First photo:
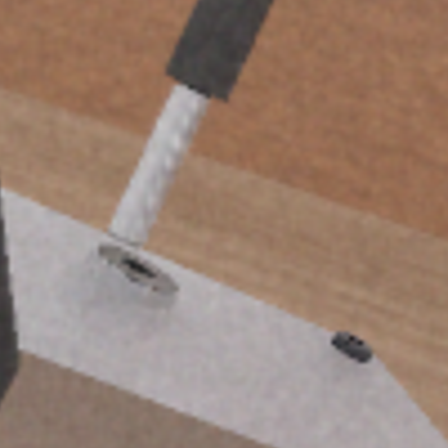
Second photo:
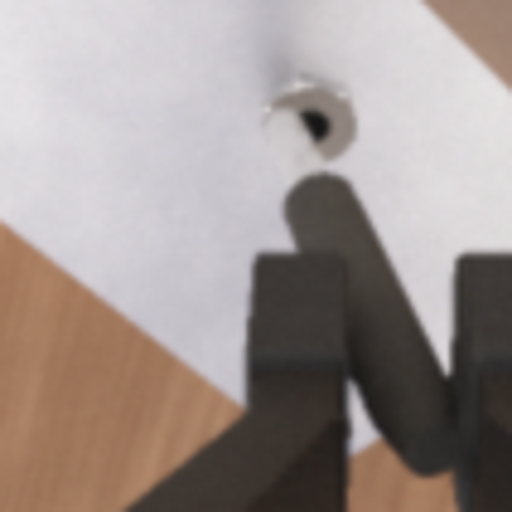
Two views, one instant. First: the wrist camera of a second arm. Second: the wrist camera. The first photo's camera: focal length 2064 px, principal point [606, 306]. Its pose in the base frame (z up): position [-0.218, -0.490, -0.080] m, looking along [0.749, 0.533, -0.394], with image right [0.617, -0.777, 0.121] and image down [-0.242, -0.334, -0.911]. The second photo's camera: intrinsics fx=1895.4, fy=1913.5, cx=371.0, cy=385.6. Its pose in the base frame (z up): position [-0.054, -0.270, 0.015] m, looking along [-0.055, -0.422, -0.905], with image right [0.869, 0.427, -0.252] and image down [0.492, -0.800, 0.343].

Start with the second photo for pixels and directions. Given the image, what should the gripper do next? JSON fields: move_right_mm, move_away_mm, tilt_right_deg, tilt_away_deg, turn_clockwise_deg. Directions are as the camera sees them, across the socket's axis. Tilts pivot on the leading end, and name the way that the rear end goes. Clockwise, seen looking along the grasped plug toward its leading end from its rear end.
{"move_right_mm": 2.8, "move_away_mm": 1.9, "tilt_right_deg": -10, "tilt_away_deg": 9, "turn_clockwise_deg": 0}
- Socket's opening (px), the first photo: [138, 267]
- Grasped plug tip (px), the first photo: [123, 243]
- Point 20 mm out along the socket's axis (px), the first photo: [232, 106]
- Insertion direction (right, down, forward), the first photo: [-0.52, 0.84, 0.14]
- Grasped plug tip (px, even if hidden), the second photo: [282, 124]
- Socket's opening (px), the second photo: [310, 127]
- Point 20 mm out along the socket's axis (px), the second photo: [318, 248]
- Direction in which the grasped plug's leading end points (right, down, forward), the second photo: [-0.23, -0.53, 0.81]
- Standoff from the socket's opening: 2.0 mm
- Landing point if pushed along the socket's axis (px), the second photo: [281, 112]
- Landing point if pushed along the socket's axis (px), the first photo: [113, 259]
